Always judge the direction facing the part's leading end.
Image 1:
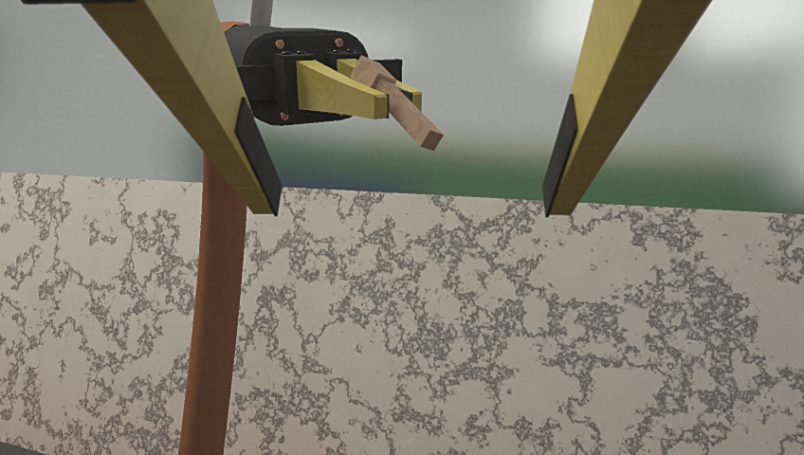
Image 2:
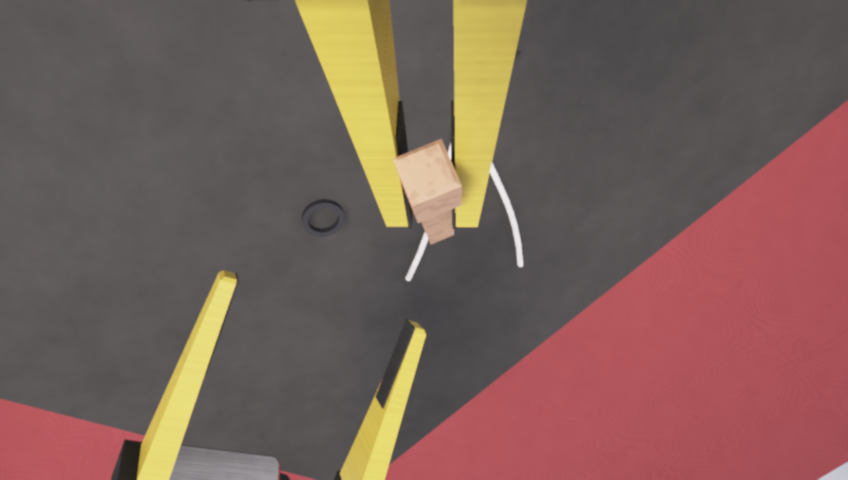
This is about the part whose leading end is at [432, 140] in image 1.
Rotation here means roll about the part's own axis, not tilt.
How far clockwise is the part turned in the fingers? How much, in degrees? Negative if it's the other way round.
23

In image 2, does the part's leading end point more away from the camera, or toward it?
Away

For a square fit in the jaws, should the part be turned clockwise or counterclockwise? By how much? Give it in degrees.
Counterclockwise, 23°
